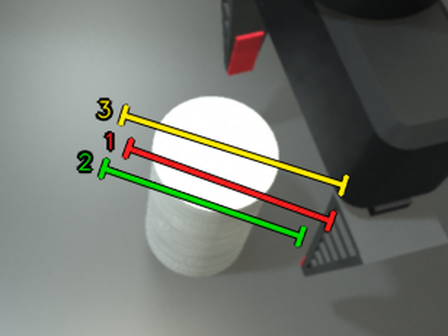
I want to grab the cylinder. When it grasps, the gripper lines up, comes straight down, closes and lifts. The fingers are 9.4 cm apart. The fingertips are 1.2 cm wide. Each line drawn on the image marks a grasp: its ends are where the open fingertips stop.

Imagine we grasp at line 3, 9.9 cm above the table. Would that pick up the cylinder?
No.
